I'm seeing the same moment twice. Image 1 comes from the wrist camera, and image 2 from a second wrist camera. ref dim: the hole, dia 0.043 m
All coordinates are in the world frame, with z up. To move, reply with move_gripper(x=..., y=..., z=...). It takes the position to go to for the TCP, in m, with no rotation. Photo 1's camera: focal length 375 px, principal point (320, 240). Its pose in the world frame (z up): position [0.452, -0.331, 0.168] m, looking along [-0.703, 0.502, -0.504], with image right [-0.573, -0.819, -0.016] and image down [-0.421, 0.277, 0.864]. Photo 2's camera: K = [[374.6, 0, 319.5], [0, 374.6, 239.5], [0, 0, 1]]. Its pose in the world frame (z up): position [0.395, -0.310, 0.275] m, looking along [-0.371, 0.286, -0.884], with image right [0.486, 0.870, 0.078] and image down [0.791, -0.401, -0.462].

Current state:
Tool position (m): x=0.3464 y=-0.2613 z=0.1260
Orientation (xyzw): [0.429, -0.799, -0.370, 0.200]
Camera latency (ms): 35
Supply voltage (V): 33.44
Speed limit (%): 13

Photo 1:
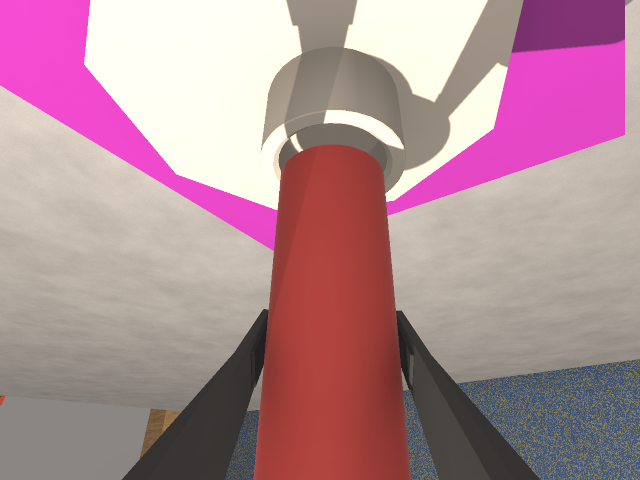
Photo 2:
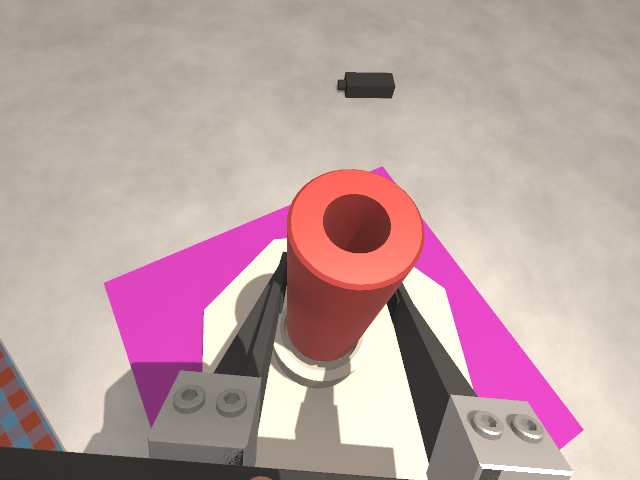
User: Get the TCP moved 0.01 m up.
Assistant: move_gripper(x=0.3464, y=-0.2613, z=0.1360)
